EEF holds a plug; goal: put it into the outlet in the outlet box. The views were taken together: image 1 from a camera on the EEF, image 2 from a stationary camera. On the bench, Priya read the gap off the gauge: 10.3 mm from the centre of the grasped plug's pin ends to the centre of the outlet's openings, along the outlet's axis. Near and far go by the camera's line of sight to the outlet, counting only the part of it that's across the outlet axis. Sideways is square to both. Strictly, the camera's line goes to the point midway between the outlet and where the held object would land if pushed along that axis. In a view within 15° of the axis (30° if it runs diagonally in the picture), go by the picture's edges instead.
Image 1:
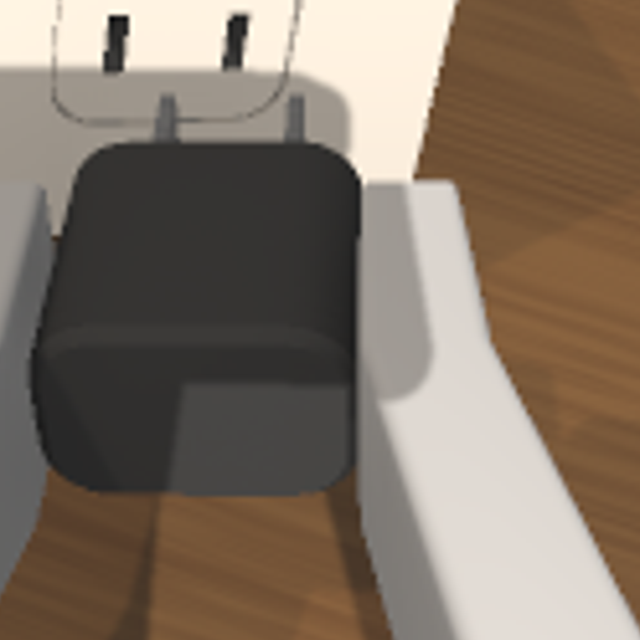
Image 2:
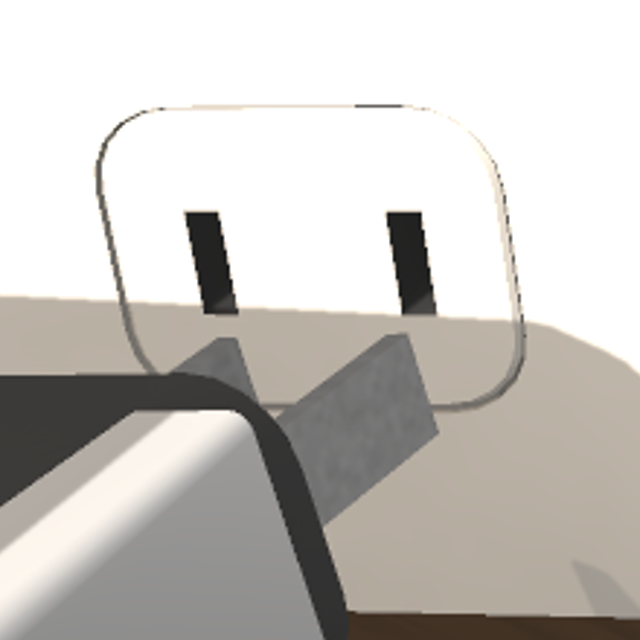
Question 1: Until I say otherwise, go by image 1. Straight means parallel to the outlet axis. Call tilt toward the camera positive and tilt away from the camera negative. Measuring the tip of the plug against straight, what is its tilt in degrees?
-9°

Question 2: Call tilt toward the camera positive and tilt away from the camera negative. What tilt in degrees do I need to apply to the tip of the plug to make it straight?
+9°

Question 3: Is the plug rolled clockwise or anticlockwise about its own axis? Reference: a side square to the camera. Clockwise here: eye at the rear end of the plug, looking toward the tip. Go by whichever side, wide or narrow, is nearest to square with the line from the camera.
Anticlockwise

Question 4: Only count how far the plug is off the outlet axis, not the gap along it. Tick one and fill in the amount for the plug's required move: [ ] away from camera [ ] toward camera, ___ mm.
Toward camera, 4.0 mm

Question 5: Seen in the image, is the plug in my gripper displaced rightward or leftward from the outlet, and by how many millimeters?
Rightward, 2.6 mm

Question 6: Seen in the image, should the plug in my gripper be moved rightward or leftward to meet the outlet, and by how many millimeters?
Leftward, 2.6 mm

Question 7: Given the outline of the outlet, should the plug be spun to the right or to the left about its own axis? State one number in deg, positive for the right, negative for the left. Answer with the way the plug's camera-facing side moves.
10

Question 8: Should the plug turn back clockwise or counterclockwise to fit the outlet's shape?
clockwise

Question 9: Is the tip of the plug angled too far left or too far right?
Too far right

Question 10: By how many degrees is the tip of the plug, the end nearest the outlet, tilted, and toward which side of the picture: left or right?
16° to the right
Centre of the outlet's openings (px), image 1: (176,43)
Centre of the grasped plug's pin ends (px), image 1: (233,118)
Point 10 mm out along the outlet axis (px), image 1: (196,97)
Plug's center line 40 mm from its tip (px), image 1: (199,381)
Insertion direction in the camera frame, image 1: [-0.30, -0.64, 0.71]
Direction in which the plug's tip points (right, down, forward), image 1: [0.00, -0.61, 0.79]
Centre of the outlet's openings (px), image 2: (310,263)
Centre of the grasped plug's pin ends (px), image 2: (330,382)
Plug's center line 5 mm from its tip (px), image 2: (279,420)
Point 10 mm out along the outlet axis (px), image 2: (258,341)
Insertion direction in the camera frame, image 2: [0.18, -0.51, 0.84]
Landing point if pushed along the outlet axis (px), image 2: (381,300)
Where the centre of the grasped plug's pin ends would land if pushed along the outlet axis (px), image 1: (211,62)

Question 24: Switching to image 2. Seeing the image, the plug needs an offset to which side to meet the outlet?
The left
